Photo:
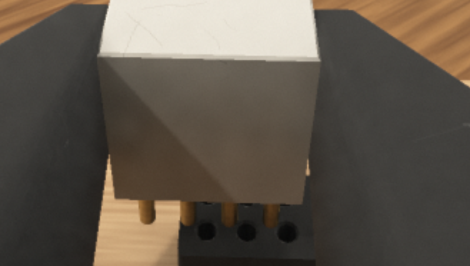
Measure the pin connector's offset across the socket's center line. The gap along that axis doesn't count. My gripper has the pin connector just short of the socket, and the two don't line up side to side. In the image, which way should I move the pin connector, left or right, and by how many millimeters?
Right, 7.3 mm

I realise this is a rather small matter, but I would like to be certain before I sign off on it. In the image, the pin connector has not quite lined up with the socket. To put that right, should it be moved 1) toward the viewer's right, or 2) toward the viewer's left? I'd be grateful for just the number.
1

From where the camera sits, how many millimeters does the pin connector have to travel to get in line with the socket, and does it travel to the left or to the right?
7.3 mm, to the right

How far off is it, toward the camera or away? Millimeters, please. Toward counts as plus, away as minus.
+0.6 mm

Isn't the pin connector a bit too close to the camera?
Yes

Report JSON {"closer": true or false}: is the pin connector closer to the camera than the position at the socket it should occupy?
{"closer": true}
